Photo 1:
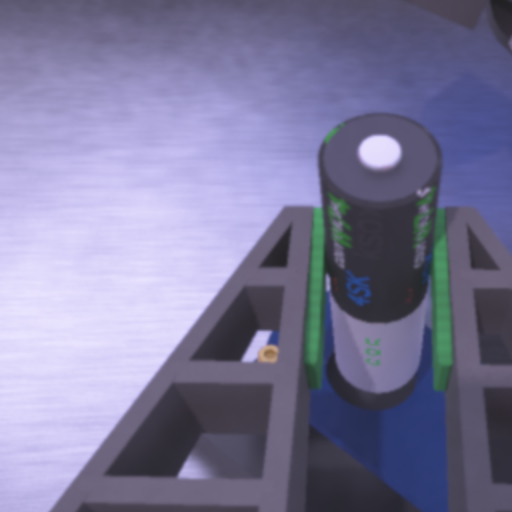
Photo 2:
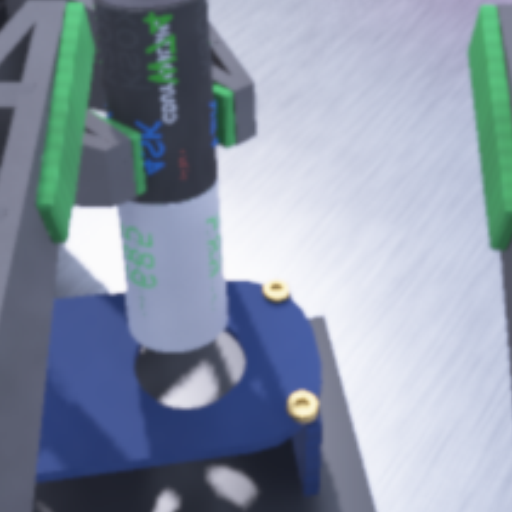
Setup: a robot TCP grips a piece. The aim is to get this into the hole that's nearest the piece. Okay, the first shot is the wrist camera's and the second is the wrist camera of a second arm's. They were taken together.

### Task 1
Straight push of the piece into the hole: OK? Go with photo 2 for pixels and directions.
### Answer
No. Swing the piece's rear end 13° toward the camera, pivoting on its lower end. Shift the piece 1 mm right and 2 mm toward the camera. Then slide it straight in.
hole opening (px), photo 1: (371, 370)
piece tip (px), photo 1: (377, 354)
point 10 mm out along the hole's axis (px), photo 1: (377, 344)
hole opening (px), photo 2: (189, 359)
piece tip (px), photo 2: (178, 321)
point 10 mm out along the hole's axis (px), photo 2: (186, 324)
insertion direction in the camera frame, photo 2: [0.01, 0.80, 0.59]
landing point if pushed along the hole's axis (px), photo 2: (181, 353)
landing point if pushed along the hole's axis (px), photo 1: (372, 378)
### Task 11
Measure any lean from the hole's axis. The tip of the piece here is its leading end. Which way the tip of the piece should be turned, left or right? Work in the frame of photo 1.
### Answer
It should be turned to the left.
